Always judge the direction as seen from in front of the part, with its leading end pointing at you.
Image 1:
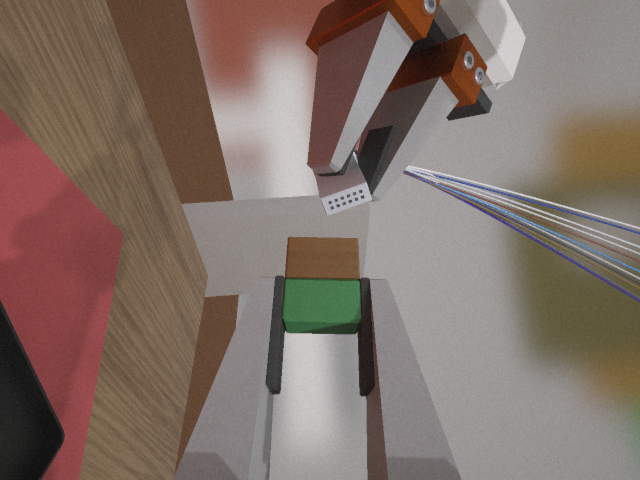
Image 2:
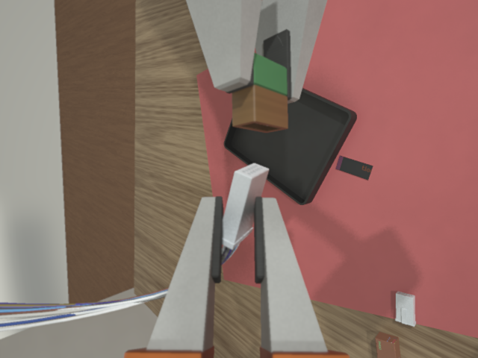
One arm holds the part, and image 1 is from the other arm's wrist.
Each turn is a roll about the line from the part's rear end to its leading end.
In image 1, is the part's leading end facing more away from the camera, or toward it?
toward
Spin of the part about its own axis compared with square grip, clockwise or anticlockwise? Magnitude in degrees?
clockwise, 28°
